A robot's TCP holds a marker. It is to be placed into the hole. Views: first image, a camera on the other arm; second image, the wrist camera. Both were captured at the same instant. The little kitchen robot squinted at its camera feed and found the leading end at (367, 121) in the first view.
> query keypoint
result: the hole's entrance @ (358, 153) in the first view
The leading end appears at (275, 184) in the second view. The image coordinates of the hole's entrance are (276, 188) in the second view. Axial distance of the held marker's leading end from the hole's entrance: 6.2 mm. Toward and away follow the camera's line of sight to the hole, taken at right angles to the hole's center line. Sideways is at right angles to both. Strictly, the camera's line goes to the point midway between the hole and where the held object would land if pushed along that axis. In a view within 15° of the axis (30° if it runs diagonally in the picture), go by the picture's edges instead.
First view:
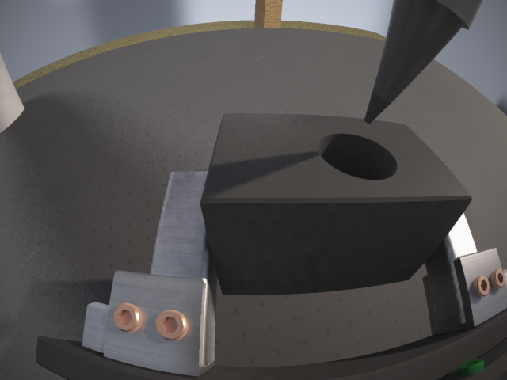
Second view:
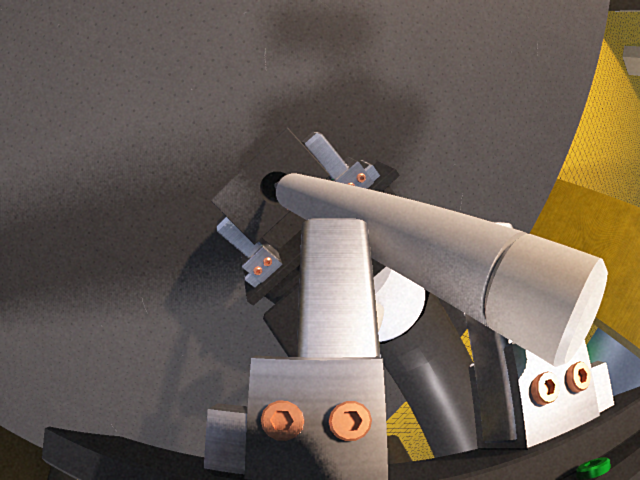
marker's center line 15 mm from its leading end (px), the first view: (404, 55)
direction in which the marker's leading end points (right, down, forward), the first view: [-0.20, 0.59, 0.78]
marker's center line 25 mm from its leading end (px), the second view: (292, 191)
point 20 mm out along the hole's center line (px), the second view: (276, 193)
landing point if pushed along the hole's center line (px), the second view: (275, 183)
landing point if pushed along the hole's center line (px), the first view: (360, 148)

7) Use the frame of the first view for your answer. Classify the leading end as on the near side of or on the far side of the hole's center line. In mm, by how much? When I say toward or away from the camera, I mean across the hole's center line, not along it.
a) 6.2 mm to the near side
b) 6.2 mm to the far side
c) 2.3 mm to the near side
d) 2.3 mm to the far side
d

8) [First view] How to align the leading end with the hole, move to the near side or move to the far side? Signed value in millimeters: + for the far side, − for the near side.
-2.3

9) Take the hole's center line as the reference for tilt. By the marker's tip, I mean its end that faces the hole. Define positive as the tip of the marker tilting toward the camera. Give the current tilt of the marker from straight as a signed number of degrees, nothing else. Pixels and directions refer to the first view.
-5

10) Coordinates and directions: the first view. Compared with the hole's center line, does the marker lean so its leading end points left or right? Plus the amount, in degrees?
left, 16°

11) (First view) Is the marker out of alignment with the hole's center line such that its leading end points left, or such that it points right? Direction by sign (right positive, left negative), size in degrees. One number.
-16

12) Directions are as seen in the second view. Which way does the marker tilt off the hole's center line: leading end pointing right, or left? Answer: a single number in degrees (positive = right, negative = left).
-16

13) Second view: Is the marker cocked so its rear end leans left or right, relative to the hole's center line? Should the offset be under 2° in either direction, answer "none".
right

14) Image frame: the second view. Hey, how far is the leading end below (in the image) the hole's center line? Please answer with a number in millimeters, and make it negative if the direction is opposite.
-2.3

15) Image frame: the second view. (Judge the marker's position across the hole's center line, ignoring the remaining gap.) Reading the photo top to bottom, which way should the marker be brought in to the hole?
Toward the bottom
